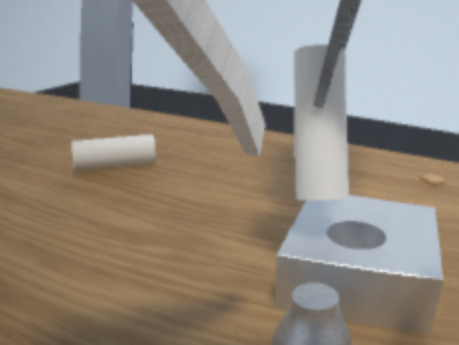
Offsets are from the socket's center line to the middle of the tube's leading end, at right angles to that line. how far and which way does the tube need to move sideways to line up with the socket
18 mm right
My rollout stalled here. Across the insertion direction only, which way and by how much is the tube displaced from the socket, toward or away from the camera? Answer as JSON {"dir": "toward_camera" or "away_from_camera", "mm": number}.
{"dir": "toward_camera", "mm": 6}
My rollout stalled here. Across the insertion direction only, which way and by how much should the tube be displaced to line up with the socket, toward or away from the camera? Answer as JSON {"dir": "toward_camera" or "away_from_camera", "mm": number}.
{"dir": "away_from_camera", "mm": 6}
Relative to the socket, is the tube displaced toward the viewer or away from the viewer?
Toward the viewer
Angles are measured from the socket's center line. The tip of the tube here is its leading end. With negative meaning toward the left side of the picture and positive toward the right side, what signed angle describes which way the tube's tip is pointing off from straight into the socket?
+8°
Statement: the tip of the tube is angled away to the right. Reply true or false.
true
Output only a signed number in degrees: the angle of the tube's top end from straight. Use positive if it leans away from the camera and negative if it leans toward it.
20
